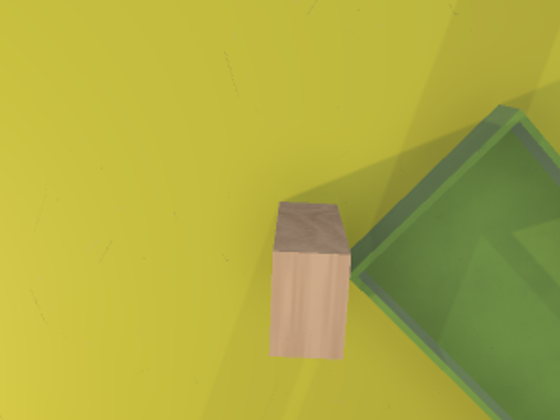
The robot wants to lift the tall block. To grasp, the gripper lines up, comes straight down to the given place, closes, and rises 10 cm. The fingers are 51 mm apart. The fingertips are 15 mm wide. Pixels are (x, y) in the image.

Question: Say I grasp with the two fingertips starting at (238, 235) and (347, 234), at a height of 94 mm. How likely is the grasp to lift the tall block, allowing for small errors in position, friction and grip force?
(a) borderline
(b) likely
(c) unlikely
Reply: a
